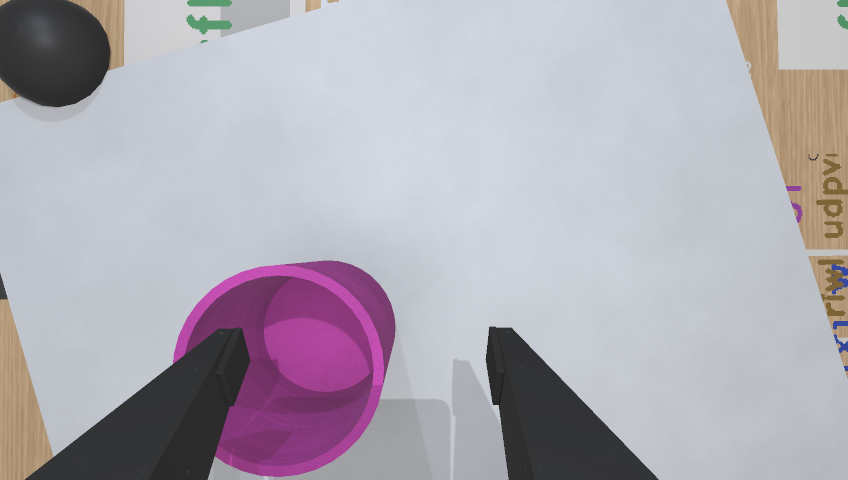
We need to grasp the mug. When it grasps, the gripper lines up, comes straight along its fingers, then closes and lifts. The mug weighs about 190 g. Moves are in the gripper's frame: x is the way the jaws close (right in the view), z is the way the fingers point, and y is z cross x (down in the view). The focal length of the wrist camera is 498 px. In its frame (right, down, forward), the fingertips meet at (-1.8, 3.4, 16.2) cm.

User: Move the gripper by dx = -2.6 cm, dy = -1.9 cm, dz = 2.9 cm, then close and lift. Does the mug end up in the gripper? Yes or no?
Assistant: No

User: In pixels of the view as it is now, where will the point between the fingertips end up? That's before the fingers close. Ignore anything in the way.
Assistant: (296, 244)
